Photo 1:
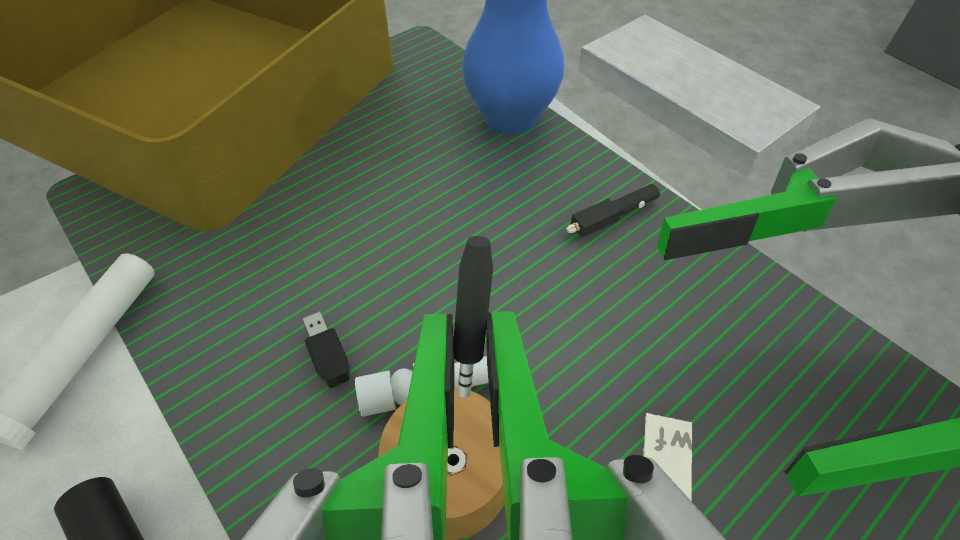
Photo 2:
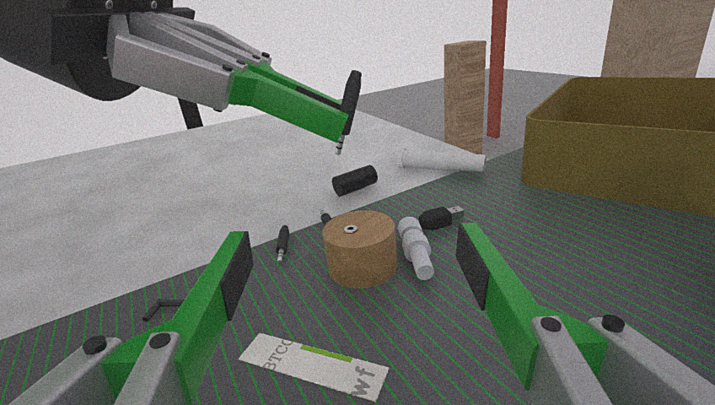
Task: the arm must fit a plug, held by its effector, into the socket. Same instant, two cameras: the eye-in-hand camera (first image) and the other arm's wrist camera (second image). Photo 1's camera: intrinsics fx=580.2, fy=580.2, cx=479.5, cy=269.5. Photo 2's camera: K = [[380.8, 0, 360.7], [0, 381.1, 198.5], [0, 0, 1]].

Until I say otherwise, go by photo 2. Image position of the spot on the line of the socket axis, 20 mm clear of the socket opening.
(346, 200)
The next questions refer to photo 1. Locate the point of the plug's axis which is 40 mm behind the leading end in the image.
(476, 268)
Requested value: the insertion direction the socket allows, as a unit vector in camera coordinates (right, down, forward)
[0.00, 0.61, 0.80]
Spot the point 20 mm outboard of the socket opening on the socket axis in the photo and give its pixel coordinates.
(450, 437)
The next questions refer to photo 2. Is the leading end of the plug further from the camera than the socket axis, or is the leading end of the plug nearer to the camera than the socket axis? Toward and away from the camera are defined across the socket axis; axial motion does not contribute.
nearer
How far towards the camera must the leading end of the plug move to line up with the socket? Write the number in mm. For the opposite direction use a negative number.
-5
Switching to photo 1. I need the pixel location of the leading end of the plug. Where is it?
(463, 394)
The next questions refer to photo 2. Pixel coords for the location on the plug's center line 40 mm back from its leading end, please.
(353, 85)
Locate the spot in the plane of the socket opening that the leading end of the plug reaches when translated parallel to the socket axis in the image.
(348, 232)
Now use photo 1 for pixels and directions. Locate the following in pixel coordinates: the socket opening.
(453, 459)
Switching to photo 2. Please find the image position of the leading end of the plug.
(337, 154)
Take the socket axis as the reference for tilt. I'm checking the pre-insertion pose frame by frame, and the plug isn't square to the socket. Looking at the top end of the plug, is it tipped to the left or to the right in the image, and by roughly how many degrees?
To the right, about 18°
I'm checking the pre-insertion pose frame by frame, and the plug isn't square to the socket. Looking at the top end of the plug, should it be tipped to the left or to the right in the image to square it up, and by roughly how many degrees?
To the left, about 18°
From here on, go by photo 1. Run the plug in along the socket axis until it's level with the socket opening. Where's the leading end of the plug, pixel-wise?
(467, 461)
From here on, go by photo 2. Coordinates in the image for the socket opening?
(350, 228)
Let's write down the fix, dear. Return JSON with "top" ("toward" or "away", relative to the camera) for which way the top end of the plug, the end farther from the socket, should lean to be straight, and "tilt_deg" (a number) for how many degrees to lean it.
{"top": "away", "tilt_deg": 11}
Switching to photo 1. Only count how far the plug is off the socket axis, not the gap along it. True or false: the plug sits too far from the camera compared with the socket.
False
